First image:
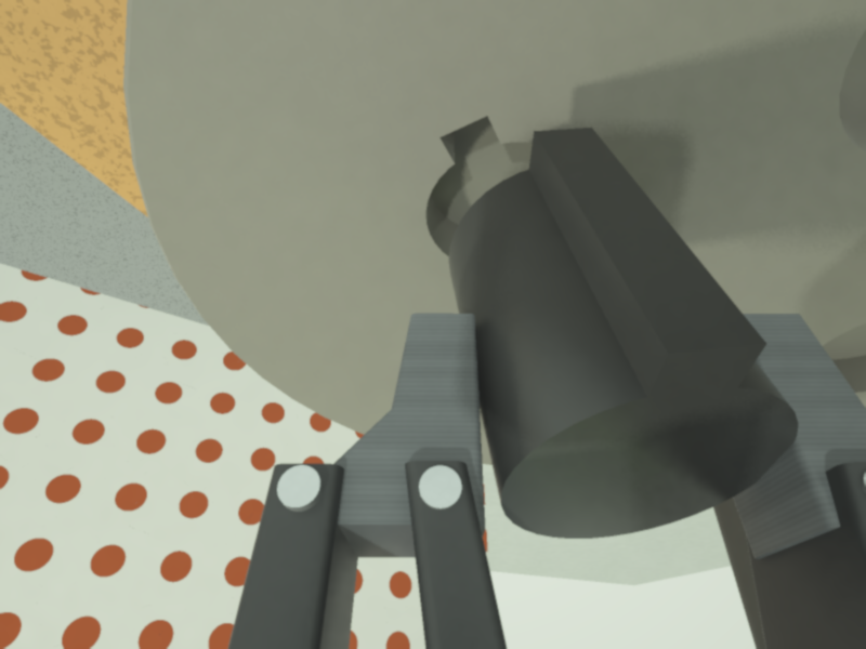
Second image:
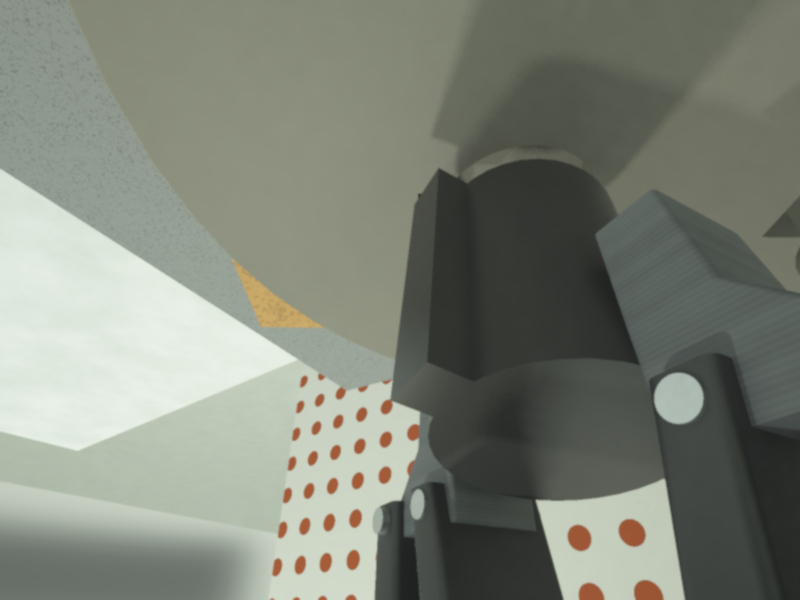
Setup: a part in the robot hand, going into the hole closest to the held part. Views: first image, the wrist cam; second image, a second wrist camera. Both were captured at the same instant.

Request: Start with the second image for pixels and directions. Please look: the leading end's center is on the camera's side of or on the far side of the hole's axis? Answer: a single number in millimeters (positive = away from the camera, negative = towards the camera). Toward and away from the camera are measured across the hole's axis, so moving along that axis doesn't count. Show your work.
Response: The second image: leading end at (523, 239), hole at (516, 210)
The first image: leading end at (541, 251), hole at (509, 215)
Let g be the gap along the axis, d the offset away from the second image's camera, and s the offset to the right in the second image
s ≈ 0.2 mm
In the second image it looks 6.1 mm out along the axis: 0.7 g + 0.71 d = 6.1
In the first image it looks 5.2 mm across the axis (right is positive): -0.81 d + 0.58 s = 5.2
Solving: g = 15.1 mm, d = -6.3 mm
Answer: -6.3
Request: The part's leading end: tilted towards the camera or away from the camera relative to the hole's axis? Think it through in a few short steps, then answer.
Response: If it were straight, the part would be seen about 48° from end-on
It's seen about 37° from end-on
Its rear end leans 48 - 37 = 11° towards the camera, so its leading end points away from the camera
Answer: Away
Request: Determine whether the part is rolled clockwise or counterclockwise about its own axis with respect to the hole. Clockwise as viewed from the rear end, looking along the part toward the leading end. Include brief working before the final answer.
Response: Across its leading end, its midline runs from (474, 291) to (585, 172)
Matched to the hole, that would run from (508, 300) to (543, 159)
So it's rolled about 27° clockwise
Answer: Clockwise
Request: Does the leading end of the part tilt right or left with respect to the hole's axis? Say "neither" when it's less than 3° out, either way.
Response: neither
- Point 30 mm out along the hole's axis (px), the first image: (523, 329)
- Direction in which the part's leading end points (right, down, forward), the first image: [-0.11, -0.70, 0.71]
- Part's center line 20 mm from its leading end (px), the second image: (535, 305)
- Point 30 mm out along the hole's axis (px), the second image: (538, 314)
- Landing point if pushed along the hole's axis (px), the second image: (513, 190)
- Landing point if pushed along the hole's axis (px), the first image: (533, 199)
